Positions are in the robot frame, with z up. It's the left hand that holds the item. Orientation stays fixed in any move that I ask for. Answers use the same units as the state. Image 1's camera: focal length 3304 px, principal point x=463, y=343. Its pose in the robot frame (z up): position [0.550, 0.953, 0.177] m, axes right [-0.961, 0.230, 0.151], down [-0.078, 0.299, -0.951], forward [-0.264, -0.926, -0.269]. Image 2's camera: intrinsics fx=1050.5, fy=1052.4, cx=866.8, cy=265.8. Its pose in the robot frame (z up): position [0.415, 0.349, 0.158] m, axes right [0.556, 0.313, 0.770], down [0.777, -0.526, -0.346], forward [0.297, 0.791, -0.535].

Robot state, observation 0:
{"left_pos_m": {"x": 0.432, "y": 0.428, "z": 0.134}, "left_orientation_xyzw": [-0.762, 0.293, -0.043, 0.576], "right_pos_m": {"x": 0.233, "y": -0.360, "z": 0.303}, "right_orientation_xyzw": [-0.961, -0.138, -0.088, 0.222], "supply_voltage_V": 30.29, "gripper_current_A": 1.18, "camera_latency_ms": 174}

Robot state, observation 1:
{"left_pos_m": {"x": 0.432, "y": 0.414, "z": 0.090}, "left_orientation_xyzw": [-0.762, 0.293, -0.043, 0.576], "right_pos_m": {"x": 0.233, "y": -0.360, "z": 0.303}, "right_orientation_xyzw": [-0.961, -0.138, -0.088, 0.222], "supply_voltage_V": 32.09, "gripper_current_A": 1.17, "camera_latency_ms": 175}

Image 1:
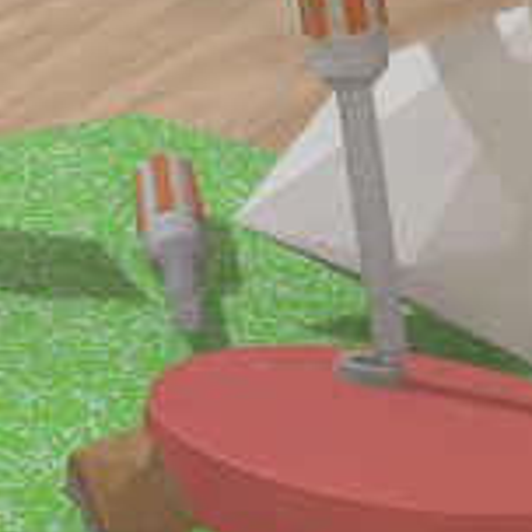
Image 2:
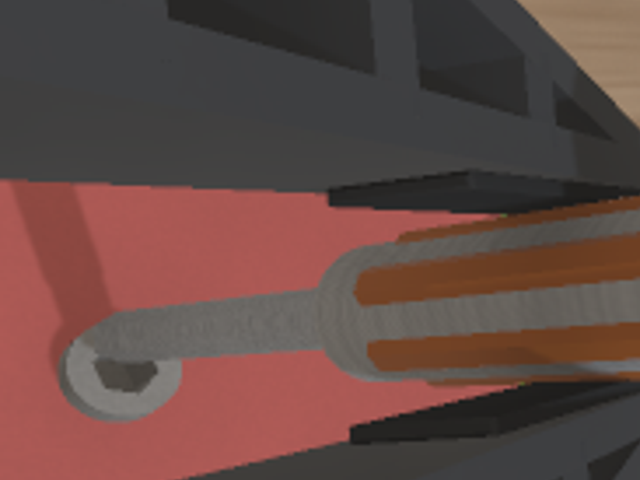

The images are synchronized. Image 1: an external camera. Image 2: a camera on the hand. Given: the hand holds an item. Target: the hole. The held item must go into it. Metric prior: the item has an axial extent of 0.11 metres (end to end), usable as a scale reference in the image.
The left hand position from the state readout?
{"x": 0.432, "y": 0.414, "z": 0.090}
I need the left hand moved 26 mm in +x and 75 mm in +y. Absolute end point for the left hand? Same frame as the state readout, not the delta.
{"x": 0.458, "y": 0.489, "z": 0.090}
